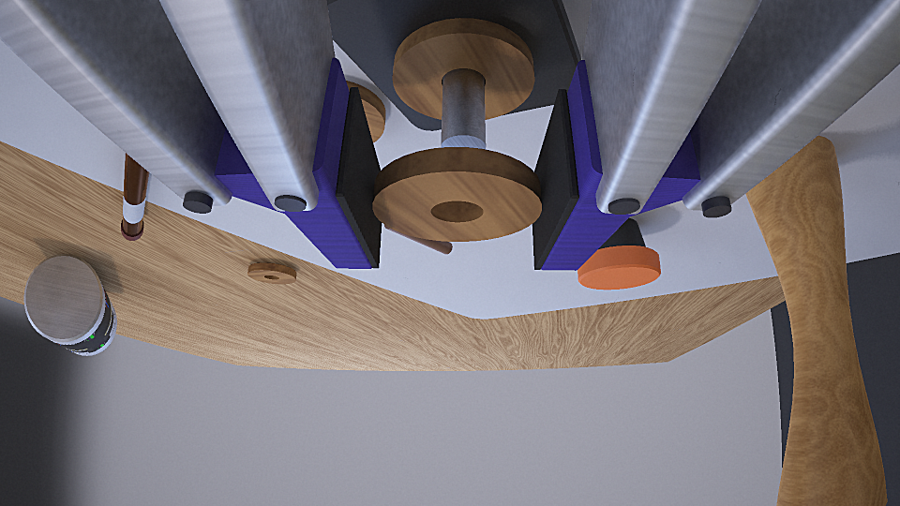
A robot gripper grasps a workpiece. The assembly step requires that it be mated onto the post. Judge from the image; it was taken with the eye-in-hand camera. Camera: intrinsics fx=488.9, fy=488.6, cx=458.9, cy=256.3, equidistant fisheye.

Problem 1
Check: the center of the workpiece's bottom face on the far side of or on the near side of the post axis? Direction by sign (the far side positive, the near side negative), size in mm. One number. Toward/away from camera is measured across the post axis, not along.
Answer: -2.5

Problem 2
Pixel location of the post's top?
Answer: [463, 147]

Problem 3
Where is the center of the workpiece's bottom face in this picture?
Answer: [457, 189]

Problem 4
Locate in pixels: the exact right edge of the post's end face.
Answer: [485, 147]

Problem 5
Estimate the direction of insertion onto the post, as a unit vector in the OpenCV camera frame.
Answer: [0.01, -0.95, 0.32]

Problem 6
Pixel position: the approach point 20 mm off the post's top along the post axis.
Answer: [463, 234]

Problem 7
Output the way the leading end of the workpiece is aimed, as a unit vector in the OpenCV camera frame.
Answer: [0.01, -0.95, 0.32]

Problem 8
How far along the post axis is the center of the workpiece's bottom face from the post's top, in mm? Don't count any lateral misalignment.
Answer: 11.4 mm

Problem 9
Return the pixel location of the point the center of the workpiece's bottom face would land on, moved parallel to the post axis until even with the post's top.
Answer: [457, 141]

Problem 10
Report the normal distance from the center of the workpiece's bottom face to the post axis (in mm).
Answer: 2.8
